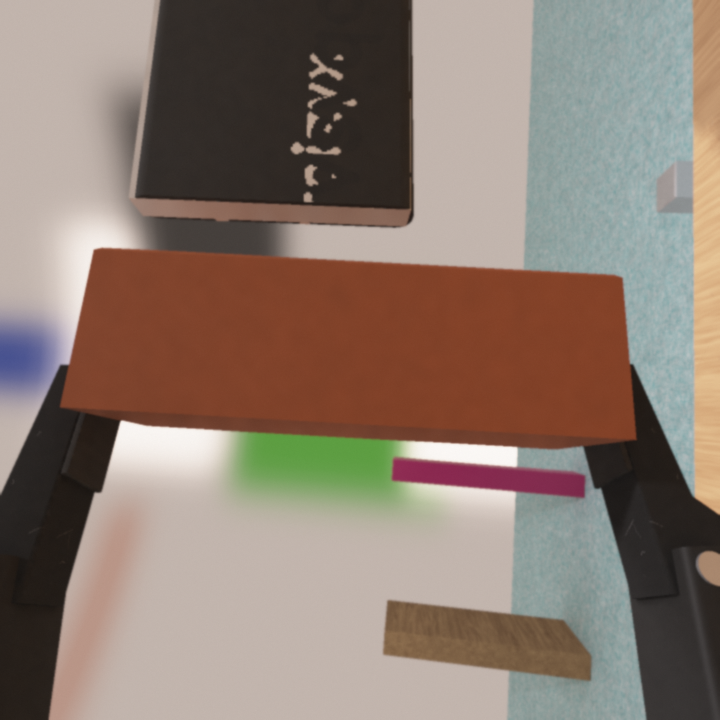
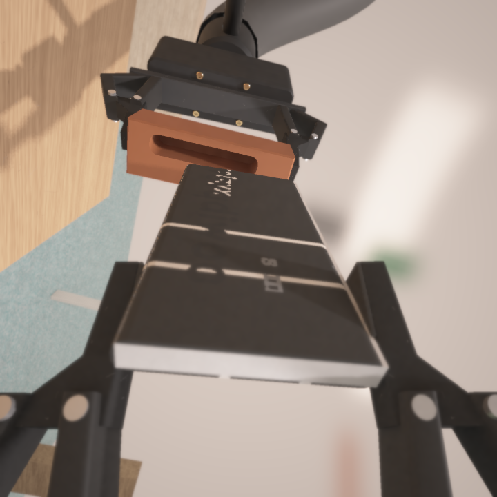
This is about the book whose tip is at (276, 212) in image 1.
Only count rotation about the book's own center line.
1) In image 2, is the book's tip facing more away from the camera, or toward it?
Away

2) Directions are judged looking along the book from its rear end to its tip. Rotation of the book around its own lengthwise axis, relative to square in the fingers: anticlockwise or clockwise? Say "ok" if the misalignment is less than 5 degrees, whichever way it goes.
Clockwise
